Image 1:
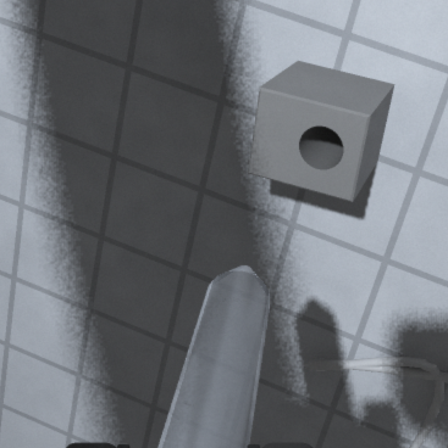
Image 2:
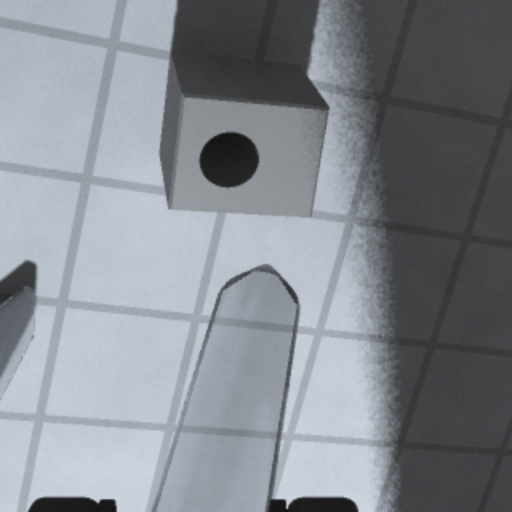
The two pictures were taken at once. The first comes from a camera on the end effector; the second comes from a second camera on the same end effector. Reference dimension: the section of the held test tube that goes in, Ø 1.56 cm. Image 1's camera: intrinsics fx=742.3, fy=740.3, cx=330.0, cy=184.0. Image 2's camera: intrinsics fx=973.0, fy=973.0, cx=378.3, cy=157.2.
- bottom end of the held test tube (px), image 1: (244, 271)
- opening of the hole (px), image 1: (321, 148)
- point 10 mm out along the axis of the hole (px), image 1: (313, 157)
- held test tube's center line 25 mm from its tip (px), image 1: (232, 323)
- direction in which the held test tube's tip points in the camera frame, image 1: [0.00, -0.36, 0.93]
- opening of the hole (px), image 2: (229, 160)
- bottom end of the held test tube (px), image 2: (266, 272)
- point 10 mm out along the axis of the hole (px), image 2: (234, 173)
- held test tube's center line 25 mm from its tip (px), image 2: (250, 340)
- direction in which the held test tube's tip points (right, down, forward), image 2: [0.00, -0.36, 0.93]
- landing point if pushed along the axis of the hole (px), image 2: (219, 137)
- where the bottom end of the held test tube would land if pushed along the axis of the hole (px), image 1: (327, 166)
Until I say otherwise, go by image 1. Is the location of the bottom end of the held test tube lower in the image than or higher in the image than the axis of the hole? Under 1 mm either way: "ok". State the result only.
lower
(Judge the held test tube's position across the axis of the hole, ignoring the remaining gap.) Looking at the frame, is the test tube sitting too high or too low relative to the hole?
Too low
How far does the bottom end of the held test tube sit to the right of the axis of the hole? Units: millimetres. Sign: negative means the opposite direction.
2.3
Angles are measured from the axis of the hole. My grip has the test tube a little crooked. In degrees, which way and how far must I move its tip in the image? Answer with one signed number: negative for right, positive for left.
-15°
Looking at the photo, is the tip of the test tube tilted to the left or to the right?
To the left.
